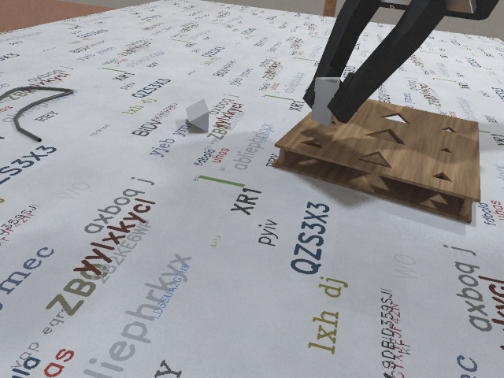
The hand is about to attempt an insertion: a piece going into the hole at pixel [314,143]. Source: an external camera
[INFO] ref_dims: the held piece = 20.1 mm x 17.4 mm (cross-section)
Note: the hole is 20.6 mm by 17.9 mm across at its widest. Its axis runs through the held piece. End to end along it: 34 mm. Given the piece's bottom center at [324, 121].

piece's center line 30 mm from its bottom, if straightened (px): [331, 85]
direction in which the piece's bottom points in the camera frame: [-0.04, 0.86, 0.51]
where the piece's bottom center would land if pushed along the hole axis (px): [322, 136]
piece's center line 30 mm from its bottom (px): [329, 85]

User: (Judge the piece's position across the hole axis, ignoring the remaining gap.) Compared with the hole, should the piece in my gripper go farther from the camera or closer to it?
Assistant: It should go closer to the camera.

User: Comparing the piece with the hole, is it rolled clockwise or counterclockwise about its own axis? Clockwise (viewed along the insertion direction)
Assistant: clockwise

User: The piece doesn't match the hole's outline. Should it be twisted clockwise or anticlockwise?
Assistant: anticlockwise

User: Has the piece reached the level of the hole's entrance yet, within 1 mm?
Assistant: no

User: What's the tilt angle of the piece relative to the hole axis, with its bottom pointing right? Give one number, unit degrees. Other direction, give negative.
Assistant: +3

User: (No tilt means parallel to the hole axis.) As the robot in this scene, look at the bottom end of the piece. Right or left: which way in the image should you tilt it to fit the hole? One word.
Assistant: left
